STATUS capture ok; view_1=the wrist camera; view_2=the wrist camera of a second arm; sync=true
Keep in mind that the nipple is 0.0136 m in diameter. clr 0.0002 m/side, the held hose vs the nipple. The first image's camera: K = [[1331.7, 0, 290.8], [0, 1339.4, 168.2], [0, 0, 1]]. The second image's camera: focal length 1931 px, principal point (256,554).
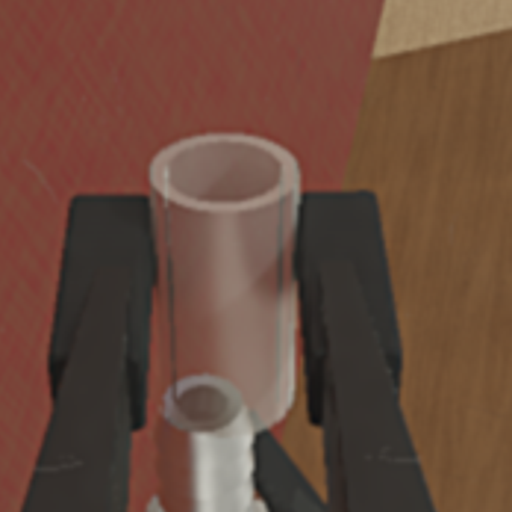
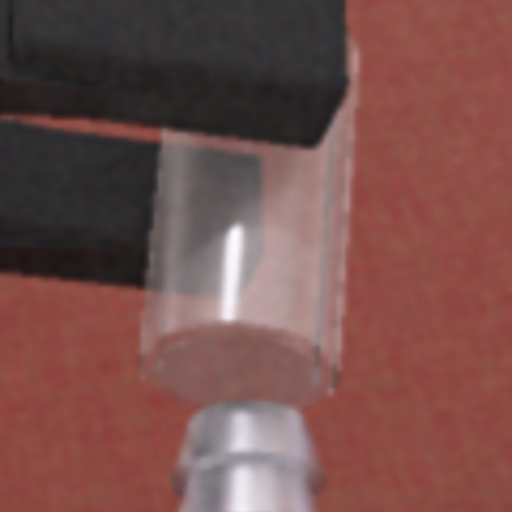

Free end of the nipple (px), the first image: (202,403)
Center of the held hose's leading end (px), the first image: (226,392)
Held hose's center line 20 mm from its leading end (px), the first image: (225,266)
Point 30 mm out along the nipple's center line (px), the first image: (197,223)
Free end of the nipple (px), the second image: (248,427)
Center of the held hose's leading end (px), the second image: (238,373)
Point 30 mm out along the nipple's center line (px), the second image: (247,138)
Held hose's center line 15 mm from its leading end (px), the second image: (250,226)
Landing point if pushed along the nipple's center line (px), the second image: (238,409)
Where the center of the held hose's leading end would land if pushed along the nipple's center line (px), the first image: (226,412)
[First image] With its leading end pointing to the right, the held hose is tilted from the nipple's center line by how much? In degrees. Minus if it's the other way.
0
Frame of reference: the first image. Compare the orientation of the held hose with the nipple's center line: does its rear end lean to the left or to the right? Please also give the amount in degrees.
0°
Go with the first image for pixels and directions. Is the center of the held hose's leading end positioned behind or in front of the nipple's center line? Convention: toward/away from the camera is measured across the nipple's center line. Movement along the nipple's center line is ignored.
In front
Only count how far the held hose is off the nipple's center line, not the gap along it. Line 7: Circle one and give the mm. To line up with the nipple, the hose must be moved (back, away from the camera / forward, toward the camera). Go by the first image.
Back, away from the camera, 1.8 mm
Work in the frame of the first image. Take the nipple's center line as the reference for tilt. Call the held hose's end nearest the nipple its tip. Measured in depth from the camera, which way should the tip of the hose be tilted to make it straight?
Away from the camera
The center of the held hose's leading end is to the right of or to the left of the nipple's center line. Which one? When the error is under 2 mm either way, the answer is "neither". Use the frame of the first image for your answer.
Right
